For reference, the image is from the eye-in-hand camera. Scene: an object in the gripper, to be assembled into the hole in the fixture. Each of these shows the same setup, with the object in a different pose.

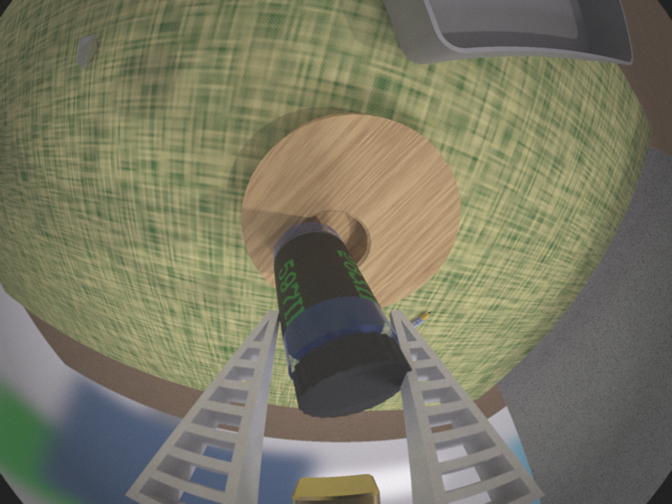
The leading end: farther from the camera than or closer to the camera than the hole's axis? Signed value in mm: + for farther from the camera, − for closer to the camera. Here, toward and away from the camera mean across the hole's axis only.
2
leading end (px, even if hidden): [308, 253]
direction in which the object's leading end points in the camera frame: [-0.26, -0.50, 0.83]
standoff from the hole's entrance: 4 mm

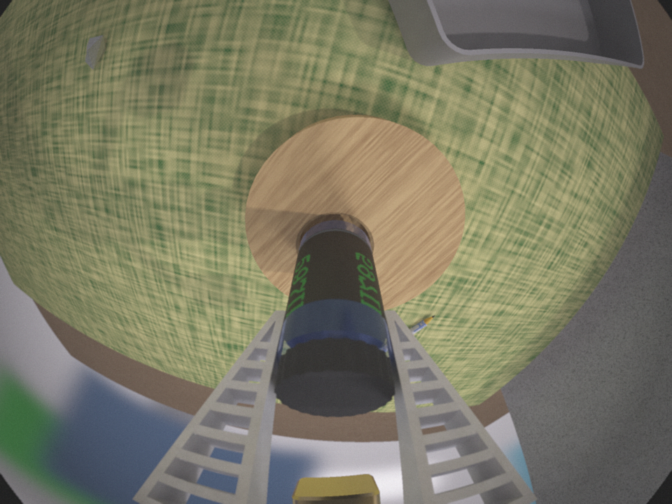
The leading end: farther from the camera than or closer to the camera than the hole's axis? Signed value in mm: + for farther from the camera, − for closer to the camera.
0
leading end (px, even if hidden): [335, 250]
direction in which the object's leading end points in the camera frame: [0.00, -0.53, 0.85]
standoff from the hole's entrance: 3 mm

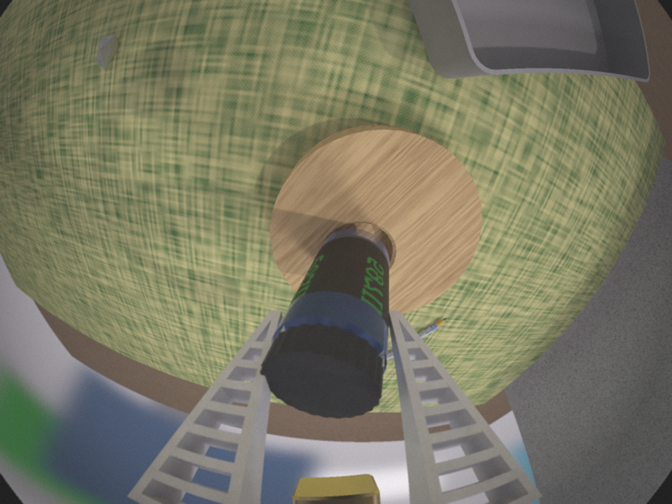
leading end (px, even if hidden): [354, 259]
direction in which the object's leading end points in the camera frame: [0.19, -0.42, 0.89]
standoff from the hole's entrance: 5 mm

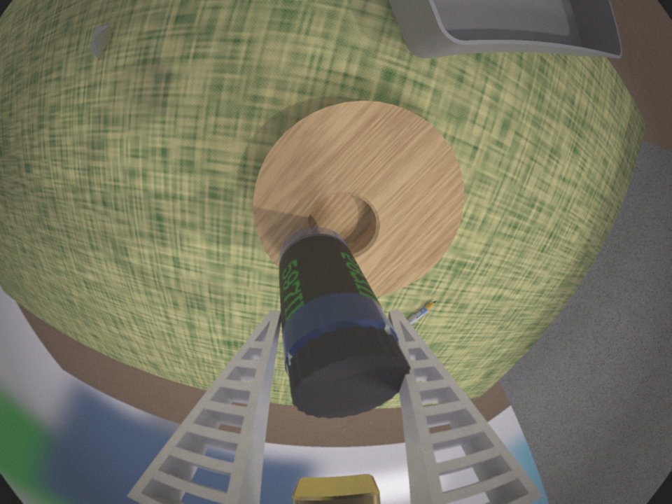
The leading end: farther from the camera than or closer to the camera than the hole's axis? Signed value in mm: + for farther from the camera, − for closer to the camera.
13
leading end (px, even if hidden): [313, 258]
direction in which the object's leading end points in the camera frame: [-0.21, -0.44, 0.87]
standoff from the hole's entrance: 12 mm

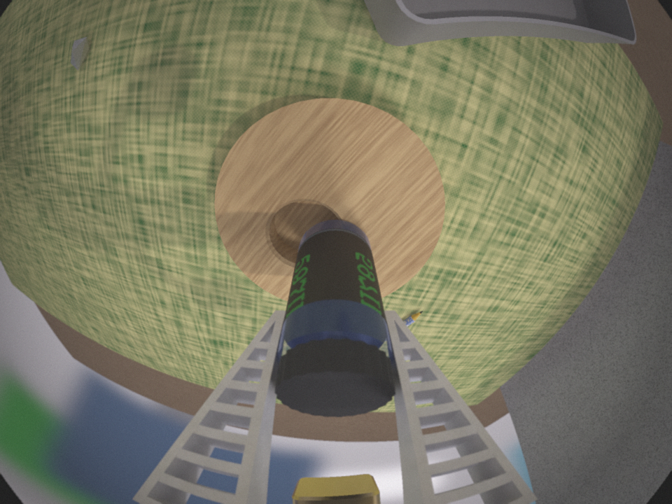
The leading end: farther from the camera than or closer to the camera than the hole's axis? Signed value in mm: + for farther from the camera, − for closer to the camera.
7
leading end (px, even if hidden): [334, 250]
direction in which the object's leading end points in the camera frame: [0.00, -0.53, 0.85]
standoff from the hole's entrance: 0 mm

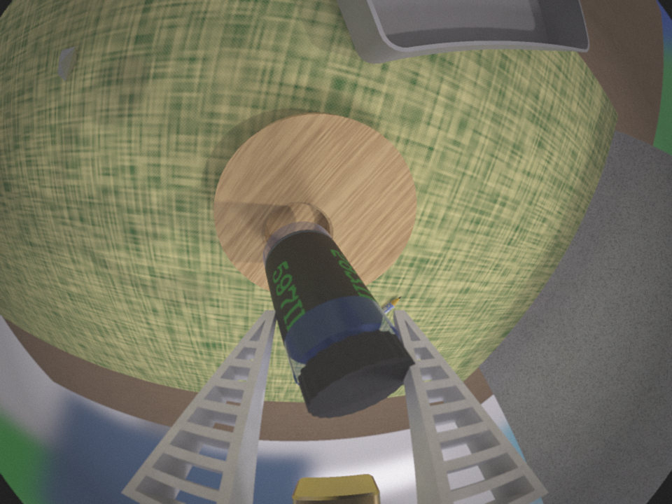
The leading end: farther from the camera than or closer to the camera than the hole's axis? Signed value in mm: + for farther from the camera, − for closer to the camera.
0
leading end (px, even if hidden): [298, 252]
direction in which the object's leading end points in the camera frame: [-0.35, -0.50, 0.79]
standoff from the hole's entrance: 21 mm

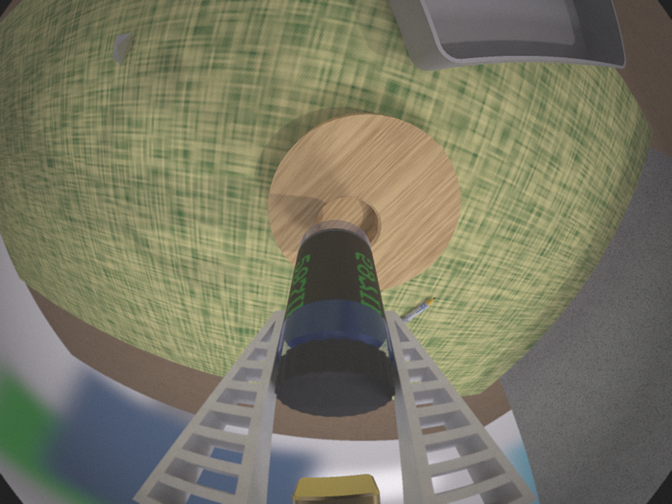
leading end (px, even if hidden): [335, 250]
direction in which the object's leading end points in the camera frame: [0.00, -0.53, 0.85]
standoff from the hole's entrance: 28 mm

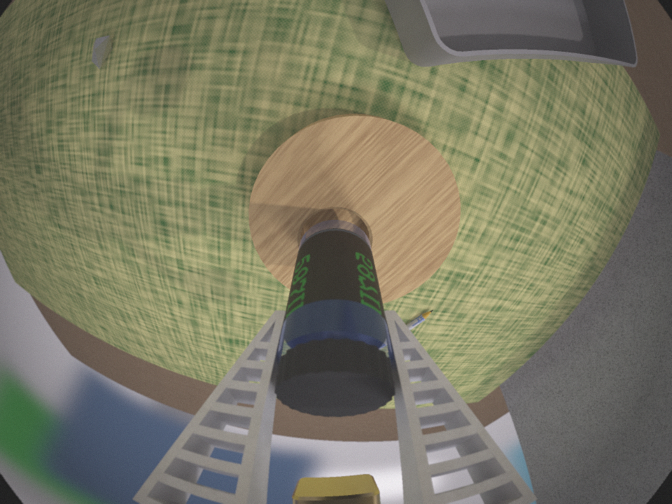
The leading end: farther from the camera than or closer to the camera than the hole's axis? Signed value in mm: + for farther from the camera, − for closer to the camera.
0
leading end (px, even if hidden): [335, 250]
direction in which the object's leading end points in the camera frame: [0.00, -0.53, 0.85]
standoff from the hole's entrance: 10 mm
